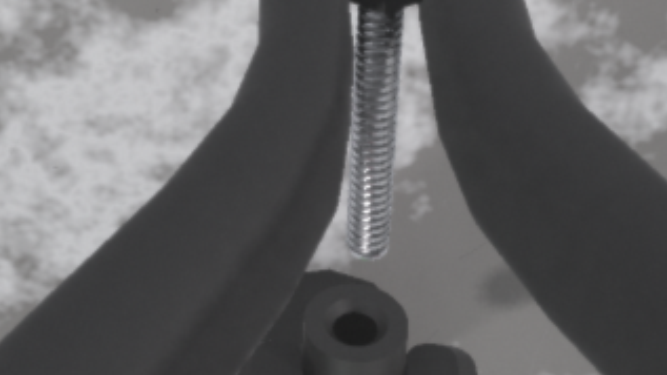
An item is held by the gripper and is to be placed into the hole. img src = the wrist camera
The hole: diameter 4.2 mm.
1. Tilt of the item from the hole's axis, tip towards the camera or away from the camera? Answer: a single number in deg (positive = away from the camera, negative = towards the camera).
-1
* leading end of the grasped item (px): (367, 246)
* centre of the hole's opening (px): (355, 321)
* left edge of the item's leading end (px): (345, 244)
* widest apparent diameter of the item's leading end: 43 px
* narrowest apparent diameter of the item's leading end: 30 px
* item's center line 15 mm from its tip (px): (374, 114)
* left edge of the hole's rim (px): (333, 320)
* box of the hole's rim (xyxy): [333, 305, 378, 339]
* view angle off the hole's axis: 44°
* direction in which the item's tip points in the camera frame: [0.00, 0.86, 0.51]
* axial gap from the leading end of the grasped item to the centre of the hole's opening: 10 mm
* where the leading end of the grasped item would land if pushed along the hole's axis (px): (362, 325)
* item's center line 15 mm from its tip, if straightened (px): (375, 115)
